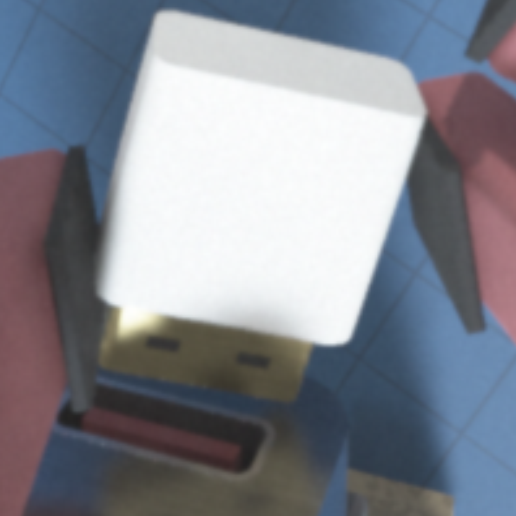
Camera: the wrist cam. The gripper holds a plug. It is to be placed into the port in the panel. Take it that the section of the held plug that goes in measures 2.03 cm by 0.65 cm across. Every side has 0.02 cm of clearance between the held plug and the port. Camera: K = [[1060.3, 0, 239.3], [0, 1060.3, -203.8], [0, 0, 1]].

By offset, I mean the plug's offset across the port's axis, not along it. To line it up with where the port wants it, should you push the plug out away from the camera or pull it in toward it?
Pull in

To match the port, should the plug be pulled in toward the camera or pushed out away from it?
Pulled in

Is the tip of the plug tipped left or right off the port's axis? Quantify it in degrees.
Left, 15°

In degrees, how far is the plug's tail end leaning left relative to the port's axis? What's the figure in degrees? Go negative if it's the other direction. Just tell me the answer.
-15

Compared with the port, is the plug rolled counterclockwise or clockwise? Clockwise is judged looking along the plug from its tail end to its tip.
Counterclockwise

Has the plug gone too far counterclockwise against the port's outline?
Yes

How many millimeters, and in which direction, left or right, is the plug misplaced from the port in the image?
4 mm, right

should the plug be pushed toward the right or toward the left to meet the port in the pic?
toward the left

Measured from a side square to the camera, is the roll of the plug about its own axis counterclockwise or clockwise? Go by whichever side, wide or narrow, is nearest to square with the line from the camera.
Counterclockwise

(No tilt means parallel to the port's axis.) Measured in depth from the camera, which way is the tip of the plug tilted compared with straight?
Away from the camera

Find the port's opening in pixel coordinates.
(159, 425)

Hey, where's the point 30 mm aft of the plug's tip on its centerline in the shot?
(276, 100)

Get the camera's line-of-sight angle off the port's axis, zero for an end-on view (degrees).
52°

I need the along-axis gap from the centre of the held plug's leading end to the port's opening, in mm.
5 mm

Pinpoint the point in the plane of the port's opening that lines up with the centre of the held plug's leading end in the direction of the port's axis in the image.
(197, 407)

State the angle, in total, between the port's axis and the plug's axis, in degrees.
16°
